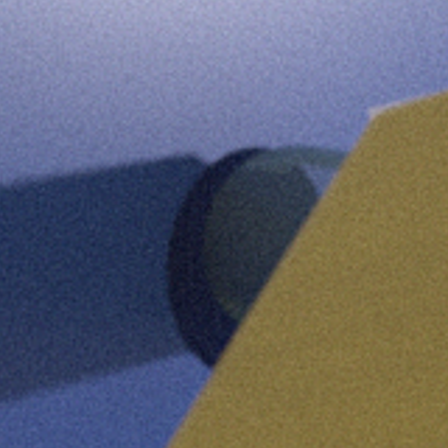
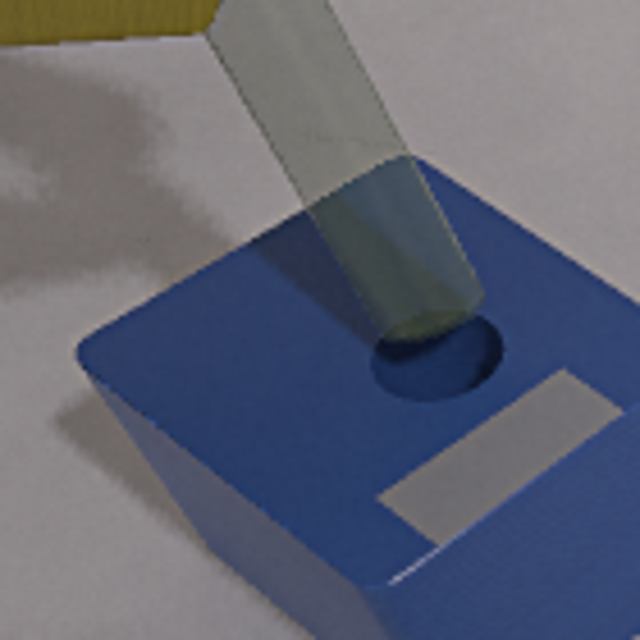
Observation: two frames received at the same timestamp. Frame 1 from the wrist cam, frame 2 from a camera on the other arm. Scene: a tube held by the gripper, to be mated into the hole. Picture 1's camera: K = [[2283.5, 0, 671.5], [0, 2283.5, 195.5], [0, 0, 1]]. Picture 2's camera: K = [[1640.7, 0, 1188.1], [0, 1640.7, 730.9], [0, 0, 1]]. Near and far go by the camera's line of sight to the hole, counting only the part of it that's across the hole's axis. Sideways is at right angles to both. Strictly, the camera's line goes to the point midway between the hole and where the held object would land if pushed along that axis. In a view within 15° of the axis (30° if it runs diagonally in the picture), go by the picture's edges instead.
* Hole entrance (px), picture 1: (251, 262)
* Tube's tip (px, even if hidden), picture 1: (293, 242)
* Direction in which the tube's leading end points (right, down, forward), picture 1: [-0.51, -0.07, 0.86]
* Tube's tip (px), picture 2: (436, 319)
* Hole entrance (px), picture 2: (437, 355)
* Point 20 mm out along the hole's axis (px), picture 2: (386, 242)
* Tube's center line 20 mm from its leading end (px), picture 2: (358, 180)
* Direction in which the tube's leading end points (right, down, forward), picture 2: [0.24, 0.77, 0.60]
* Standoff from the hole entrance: 0.0049 m
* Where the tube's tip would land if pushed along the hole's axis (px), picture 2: (448, 346)
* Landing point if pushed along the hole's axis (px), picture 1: (245, 237)
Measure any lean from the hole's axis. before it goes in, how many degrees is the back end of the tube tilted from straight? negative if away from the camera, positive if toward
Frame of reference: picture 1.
+25°
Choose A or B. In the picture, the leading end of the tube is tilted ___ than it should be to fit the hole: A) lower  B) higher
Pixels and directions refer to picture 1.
B
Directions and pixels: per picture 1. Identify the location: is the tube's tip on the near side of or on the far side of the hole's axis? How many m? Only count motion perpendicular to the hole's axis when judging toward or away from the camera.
0.0009 m to the near side
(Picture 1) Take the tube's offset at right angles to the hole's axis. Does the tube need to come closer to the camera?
No.
